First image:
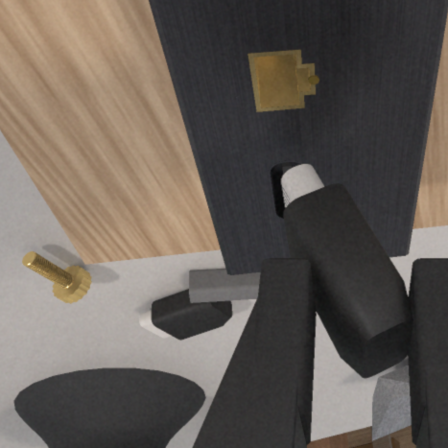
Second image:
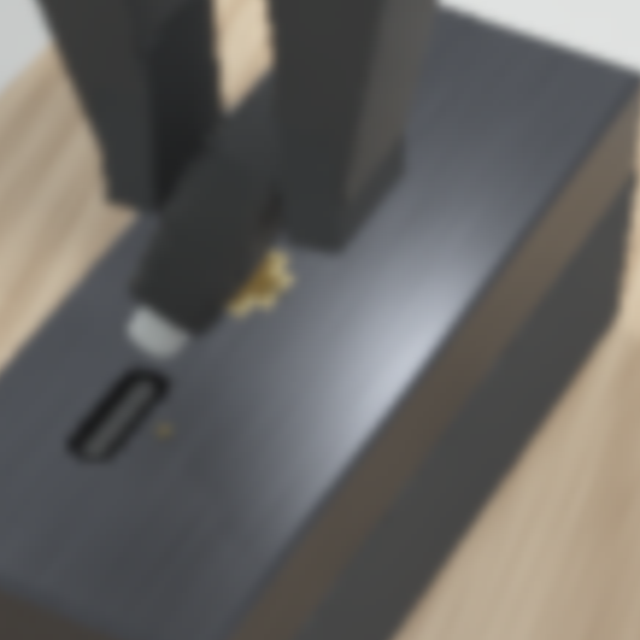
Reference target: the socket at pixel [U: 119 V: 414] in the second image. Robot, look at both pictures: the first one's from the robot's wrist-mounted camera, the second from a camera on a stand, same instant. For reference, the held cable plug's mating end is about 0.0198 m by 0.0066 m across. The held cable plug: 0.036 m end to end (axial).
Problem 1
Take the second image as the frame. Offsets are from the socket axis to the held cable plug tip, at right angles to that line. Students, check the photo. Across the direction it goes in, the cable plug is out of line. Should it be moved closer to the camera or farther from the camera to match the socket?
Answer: Closer

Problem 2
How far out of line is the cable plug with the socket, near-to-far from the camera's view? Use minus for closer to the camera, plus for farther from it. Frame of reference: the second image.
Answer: +9.9 mm

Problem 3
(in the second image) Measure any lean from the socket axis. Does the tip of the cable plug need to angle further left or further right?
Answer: Further right

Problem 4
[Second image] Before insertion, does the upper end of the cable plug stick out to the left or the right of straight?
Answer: right

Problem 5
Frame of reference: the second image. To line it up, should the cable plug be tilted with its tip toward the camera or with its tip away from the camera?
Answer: Tilt it 9° with its tip toward the camera.
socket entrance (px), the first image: [289, 191]
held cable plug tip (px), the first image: [299, 196]
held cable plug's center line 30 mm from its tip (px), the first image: [370, 321]
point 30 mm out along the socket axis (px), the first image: [301, 313]
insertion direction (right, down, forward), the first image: [-0.14, -0.80, 0.58]
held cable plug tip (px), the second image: [179, 305]
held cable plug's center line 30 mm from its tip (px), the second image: [259, 157]
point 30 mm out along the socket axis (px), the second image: [128, 233]
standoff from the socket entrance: 0.0106 m
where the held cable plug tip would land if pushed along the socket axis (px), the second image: [175, 367]
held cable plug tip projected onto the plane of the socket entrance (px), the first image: [295, 156]
